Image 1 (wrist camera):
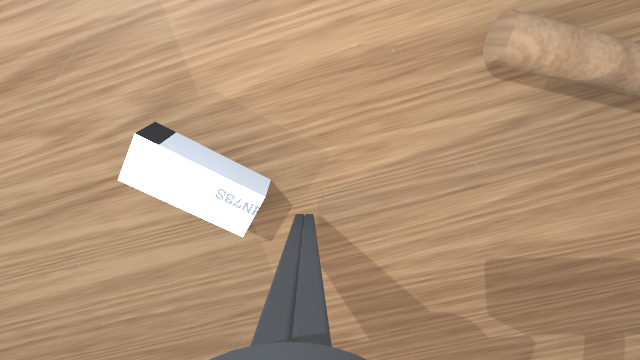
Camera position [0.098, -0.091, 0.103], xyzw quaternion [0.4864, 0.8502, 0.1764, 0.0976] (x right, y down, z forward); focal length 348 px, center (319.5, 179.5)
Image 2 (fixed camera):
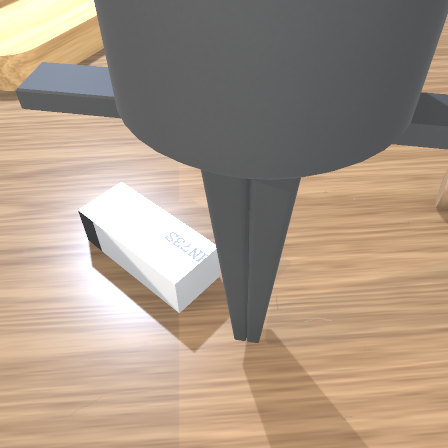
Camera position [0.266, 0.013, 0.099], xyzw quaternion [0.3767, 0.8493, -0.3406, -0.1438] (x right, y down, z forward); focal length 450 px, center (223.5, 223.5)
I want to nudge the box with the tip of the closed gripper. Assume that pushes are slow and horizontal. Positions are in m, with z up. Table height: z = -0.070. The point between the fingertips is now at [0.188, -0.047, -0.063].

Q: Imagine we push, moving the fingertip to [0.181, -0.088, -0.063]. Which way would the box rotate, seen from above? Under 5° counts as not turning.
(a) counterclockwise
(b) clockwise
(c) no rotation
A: a

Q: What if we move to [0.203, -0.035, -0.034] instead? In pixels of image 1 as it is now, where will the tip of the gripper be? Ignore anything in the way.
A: [308, 289]

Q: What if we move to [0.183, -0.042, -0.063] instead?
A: [317, 224]
